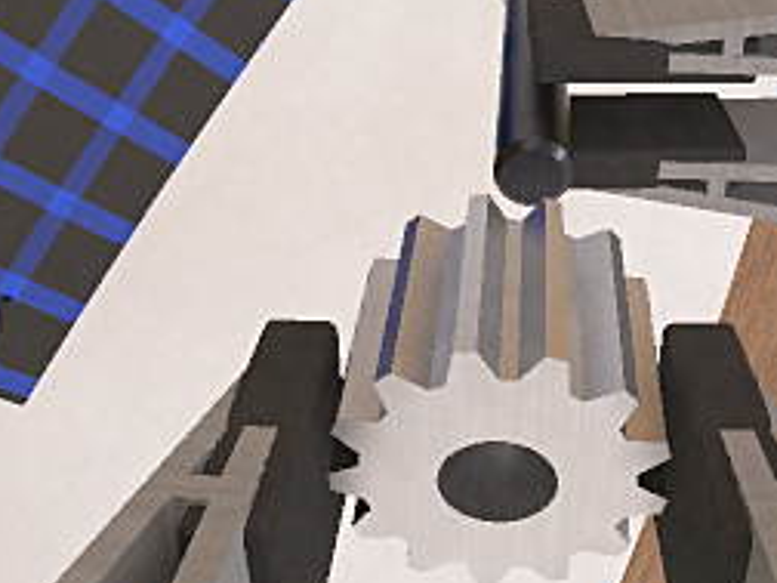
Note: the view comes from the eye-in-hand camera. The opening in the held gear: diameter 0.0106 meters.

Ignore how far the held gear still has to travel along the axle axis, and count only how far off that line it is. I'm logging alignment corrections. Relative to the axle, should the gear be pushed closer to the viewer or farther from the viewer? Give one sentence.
It should be pushed closer to the viewer.
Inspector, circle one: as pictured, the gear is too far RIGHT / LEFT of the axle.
Left
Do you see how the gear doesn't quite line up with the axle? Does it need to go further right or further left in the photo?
It needs to go further right.
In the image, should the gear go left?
No
